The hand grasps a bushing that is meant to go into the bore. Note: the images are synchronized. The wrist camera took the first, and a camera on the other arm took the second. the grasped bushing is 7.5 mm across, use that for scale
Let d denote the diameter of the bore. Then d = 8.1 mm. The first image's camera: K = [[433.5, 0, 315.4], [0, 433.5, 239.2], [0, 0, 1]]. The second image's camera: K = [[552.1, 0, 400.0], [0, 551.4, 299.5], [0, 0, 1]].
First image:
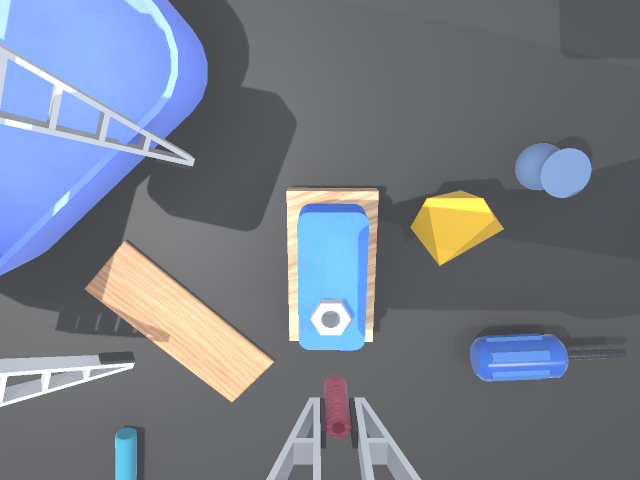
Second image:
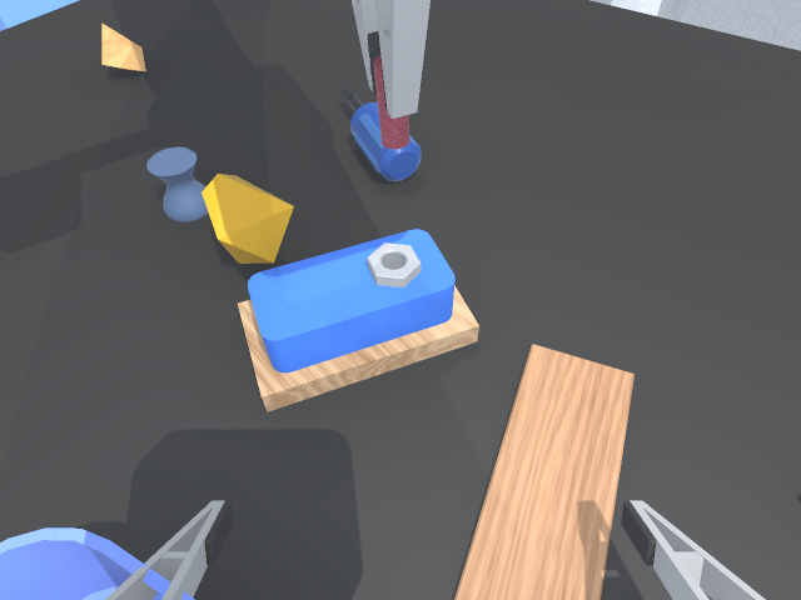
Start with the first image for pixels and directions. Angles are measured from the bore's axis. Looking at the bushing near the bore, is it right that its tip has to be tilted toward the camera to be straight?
Yes
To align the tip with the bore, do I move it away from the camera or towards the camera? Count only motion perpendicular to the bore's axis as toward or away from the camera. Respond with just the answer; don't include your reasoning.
towards
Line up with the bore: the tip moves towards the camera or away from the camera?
towards
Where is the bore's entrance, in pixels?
(330, 320)
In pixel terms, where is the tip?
(335, 384)
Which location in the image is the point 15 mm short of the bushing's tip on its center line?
(337, 412)
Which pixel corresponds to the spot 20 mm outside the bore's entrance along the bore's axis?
(331, 343)
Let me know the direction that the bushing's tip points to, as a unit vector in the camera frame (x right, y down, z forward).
[0.00, -0.24, 0.97]
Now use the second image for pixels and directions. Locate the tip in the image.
(395, 141)
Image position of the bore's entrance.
(393, 259)
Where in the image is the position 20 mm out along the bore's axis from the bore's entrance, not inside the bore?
(391, 212)
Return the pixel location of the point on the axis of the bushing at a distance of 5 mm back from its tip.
(394, 124)
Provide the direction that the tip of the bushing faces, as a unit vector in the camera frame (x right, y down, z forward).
[0.06, 0.65, 0.76]
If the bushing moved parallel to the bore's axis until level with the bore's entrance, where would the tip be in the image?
(399, 256)
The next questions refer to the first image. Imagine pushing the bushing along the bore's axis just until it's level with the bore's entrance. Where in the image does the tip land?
(332, 324)
